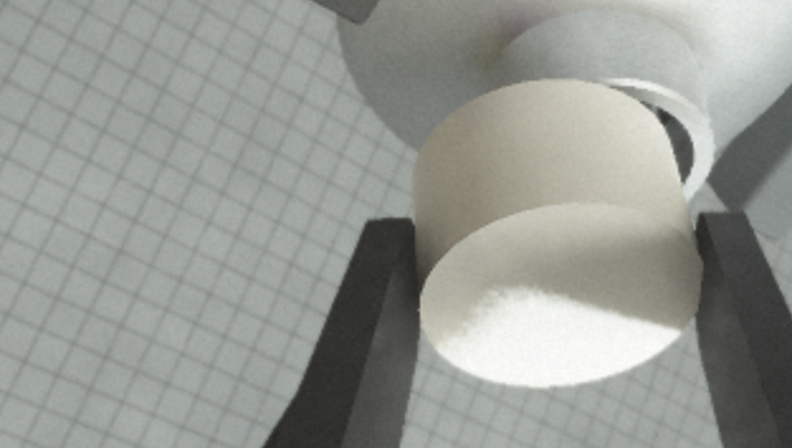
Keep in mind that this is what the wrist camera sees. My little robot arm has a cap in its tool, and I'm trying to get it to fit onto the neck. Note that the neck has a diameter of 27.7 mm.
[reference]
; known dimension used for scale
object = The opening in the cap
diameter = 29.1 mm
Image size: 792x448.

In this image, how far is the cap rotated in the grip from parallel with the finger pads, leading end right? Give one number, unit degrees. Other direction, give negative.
-6

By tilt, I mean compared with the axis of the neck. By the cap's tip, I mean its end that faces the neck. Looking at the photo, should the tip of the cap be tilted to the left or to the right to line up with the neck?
To the right.

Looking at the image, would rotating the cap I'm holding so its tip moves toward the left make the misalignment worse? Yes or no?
Yes

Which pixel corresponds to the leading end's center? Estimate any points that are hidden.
(542, 177)

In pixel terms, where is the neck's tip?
(602, 164)

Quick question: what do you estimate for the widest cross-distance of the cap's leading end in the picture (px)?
262 px

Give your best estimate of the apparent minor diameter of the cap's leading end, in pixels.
182 px

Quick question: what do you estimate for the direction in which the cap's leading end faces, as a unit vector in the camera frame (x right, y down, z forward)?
[-0.12, -0.74, 0.66]

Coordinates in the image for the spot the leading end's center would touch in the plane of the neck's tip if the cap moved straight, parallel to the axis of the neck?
(541, 163)
